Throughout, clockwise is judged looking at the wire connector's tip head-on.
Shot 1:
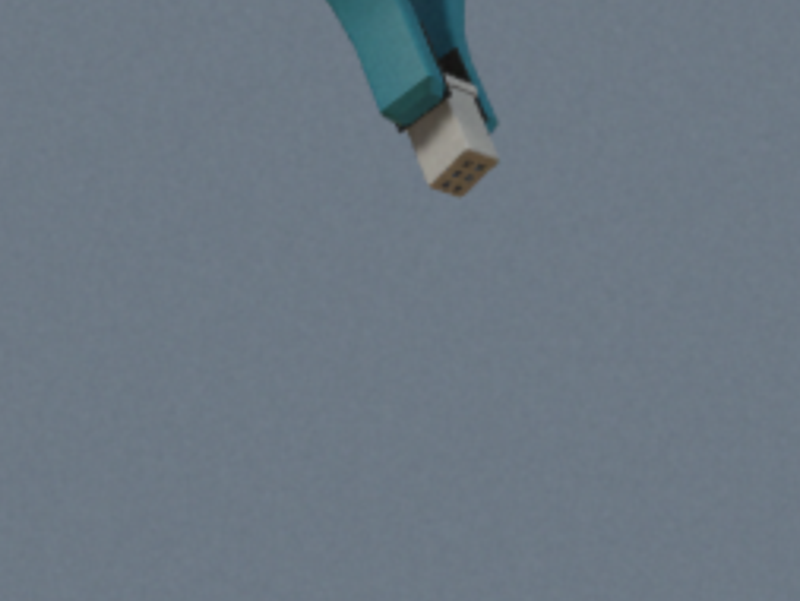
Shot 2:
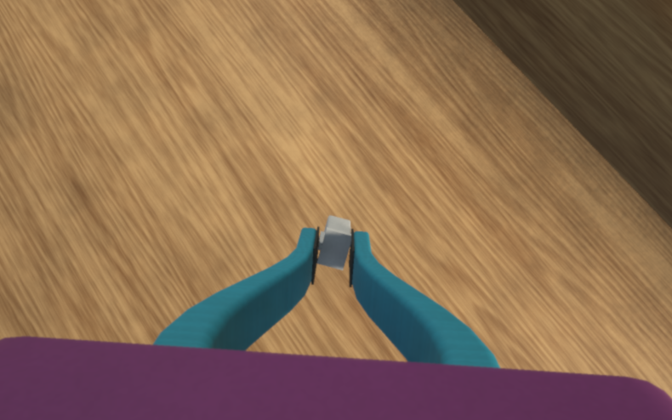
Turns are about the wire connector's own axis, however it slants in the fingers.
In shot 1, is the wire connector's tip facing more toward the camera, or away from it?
Toward
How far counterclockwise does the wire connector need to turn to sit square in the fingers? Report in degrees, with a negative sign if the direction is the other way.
-12
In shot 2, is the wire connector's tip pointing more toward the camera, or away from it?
Away
